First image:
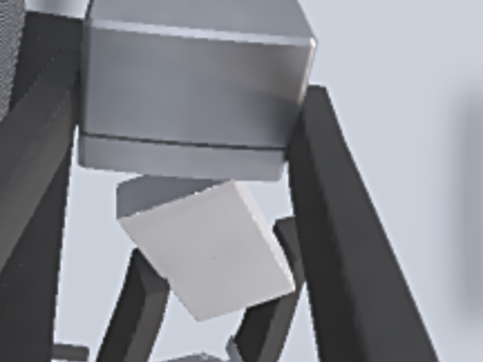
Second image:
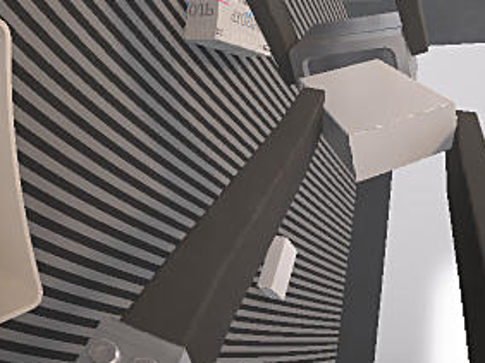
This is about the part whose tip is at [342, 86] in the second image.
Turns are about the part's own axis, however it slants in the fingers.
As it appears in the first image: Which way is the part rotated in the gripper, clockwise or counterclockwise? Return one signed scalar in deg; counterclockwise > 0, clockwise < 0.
-17
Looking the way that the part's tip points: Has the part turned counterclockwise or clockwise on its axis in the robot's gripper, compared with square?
counterclockwise
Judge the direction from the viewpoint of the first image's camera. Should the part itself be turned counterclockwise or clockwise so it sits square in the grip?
counterclockwise
